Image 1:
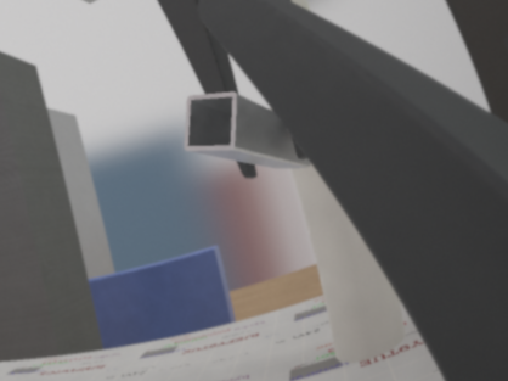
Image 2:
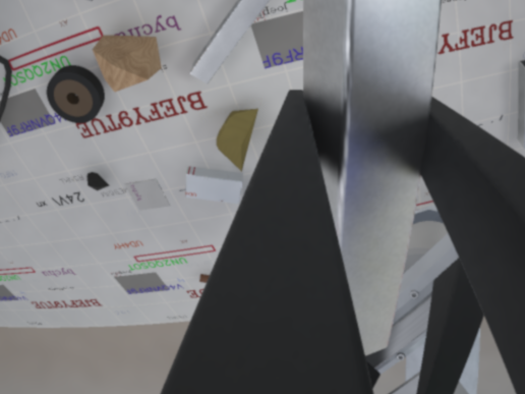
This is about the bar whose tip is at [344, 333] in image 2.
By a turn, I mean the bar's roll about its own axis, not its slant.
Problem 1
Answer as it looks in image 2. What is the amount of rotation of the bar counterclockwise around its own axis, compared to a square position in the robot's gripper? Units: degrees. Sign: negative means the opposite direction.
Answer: 18
